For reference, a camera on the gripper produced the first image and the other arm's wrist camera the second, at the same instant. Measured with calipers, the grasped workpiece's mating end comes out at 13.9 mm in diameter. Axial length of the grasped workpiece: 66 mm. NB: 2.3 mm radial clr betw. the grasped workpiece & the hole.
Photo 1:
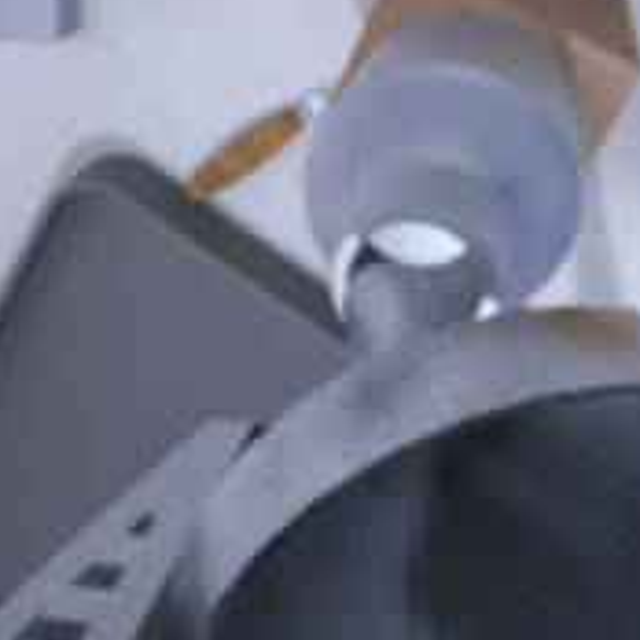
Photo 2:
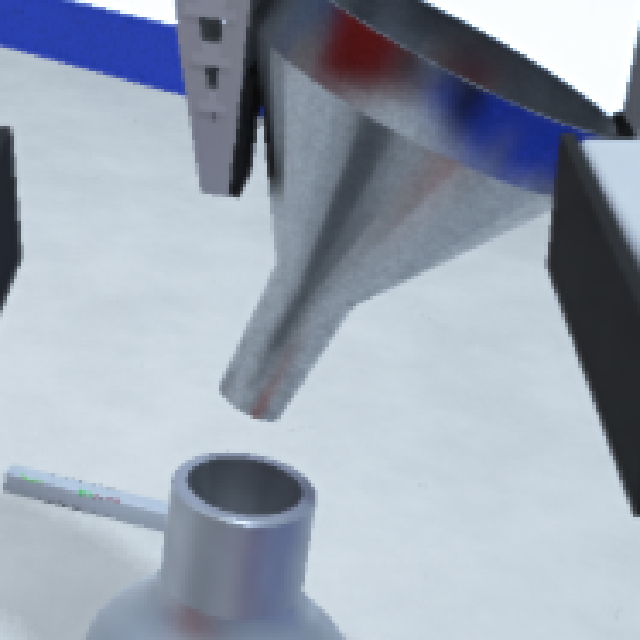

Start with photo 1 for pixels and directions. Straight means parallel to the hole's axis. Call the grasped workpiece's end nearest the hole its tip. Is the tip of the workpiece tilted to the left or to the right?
The tip is tilted to the left.
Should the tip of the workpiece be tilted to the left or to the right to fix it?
The tip should be tilted to the right.
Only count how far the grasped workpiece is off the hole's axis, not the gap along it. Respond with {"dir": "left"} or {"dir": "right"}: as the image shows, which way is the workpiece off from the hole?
{"dir": "left"}
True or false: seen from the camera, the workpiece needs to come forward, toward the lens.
False
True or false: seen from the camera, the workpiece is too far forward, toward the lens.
True
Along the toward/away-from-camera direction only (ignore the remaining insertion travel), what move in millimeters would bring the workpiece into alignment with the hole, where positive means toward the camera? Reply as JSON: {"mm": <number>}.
{"mm": -3.7}
